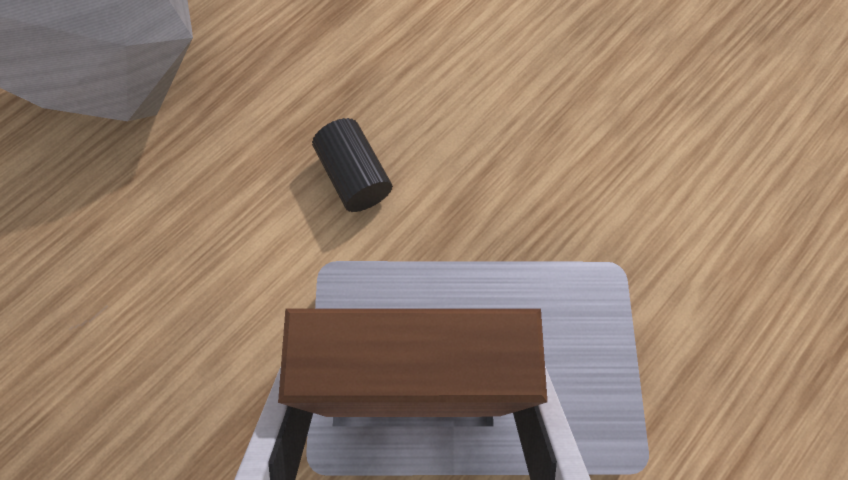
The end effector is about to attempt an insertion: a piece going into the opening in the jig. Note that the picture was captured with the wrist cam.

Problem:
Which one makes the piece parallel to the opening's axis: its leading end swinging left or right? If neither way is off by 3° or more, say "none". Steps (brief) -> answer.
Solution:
Leading end at [413, 385]
50 mm back along its center line: [413, 356]
If it were straight, that would be at [413, 356]
The difference has a component of 0.0 px left
At about 6.43 px/mm, that's 0.0 / 6.43 = 0.0 mm
Its tail end leans asin(0.0 / 50) = 0° that way
Final answer: none
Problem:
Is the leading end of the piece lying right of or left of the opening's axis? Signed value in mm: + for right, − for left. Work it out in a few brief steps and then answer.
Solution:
Leading end at [413, 385], opening at [413, 395]
Gap along the axis ≈ 13.5 mm
Pushed straight in, it lands at [413, 390]
Its miss has a component of 0.0 px right
Scale that way ≈ 3.86 px/mm
Offset = 0.0 / 3.86 = 0.0 mm
Final answer: 0.0
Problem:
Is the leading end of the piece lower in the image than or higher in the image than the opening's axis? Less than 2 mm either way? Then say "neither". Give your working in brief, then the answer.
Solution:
Leading end at [413, 385], opening at [413, 395]
Gap along the axis ≈ 13.5 mm
Pushed straight in, it lands at [413, 390]
Its miss has a component of 5.1 px up in the image
Scale that way ≈ 3.98 px/mm
Offset = 5.1 / 3.98 = 1.3 mm
Final answer: neither
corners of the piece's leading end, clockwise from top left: [334, 359], [492, 359], [494, 412], [331, 412]
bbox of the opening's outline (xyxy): [332, 365, 493, 426]
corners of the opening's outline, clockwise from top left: [335, 365], [491, 365], [493, 426], [332, 426]
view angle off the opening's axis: 4°
